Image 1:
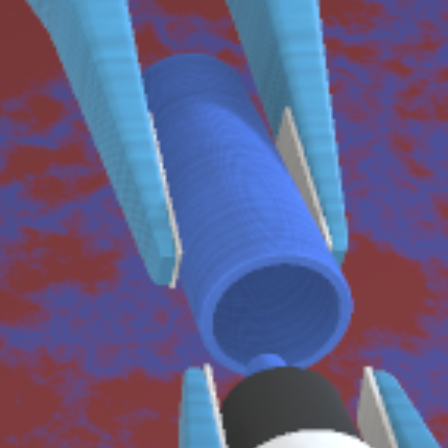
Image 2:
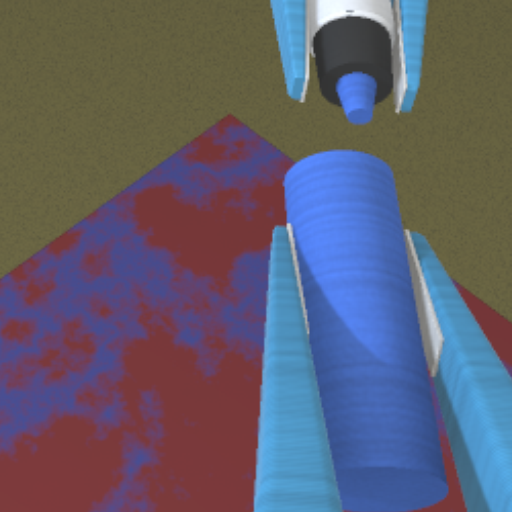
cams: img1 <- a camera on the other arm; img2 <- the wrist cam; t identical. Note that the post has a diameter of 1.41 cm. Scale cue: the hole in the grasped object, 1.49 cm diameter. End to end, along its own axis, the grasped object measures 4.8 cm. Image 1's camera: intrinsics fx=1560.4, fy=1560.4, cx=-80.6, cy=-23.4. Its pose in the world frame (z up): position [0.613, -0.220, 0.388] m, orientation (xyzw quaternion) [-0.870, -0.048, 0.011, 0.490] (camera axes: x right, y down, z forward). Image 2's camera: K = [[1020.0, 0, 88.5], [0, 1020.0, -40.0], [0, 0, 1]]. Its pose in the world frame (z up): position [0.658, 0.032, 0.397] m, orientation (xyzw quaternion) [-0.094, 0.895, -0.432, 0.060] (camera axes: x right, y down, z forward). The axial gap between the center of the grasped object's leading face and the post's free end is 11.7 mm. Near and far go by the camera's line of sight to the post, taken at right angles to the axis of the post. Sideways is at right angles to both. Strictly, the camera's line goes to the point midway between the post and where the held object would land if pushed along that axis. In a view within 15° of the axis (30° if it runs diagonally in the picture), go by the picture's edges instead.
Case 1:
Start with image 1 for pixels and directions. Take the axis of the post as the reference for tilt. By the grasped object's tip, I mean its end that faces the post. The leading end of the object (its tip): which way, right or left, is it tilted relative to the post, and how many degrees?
Right, 2.9°
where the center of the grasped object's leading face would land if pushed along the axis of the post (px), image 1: (300, 387)
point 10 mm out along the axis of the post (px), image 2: (365, 164)
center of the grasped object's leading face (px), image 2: (338, 179)
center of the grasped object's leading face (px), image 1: (276, 317)
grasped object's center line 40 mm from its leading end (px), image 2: (370, 427)
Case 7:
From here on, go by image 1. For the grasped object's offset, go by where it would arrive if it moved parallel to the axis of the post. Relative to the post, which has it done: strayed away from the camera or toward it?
away
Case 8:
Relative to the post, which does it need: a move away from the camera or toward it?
toward
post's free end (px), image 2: (359, 116)
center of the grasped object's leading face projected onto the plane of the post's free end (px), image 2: (333, 124)
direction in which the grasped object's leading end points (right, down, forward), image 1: [0.06, 0.42, -0.90]
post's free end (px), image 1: (265, 369)
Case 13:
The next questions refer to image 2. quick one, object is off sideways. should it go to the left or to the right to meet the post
to the right
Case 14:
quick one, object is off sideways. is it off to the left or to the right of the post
to the left
